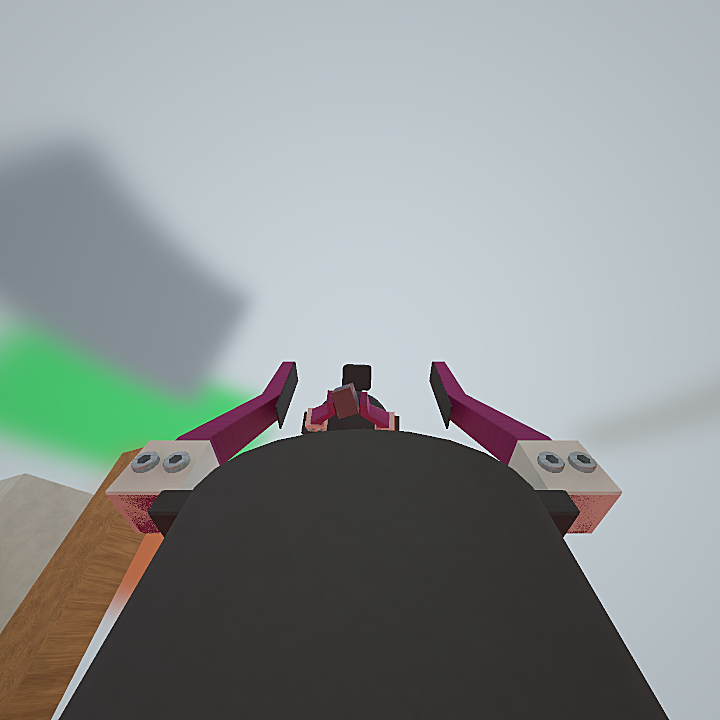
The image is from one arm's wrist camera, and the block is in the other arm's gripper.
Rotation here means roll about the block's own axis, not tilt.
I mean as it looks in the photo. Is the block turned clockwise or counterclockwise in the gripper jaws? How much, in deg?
20 degrees counterclockwise
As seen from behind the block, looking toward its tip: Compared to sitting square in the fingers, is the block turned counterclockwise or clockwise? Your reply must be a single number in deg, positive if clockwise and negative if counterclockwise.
20
